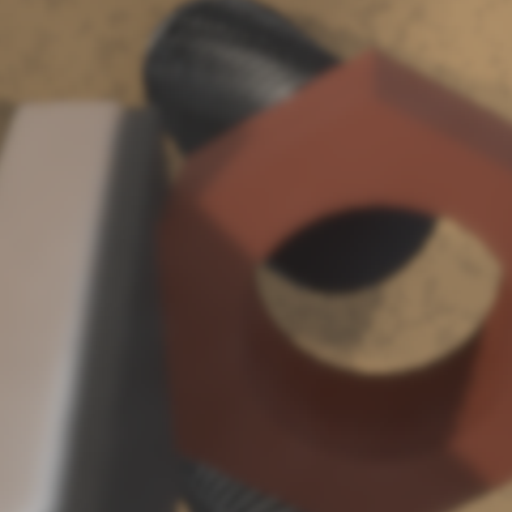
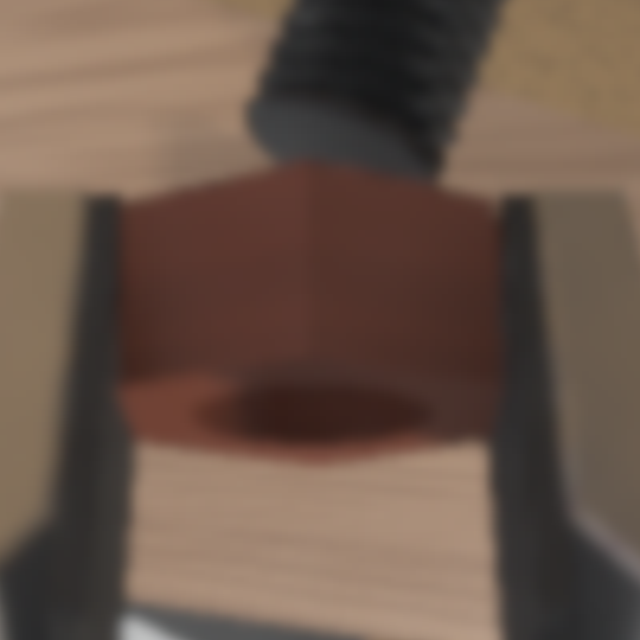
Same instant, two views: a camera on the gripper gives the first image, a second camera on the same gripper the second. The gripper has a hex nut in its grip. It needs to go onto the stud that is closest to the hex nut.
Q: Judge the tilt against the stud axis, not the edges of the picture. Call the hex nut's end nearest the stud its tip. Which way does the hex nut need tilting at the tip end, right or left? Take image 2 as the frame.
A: Right

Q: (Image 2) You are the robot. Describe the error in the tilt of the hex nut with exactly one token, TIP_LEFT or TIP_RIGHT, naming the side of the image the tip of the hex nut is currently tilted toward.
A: TIP_LEFT

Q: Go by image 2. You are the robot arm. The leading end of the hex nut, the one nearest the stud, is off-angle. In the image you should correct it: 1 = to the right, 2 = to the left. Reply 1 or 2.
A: 1

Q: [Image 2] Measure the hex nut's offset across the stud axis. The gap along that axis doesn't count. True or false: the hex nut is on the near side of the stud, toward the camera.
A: True

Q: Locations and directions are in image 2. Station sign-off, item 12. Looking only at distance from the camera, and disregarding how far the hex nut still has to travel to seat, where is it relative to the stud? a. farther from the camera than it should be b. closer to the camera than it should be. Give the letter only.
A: b

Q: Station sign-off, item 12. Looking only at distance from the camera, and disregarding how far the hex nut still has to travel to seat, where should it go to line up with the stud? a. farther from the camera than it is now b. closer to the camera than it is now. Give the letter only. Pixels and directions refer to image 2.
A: a
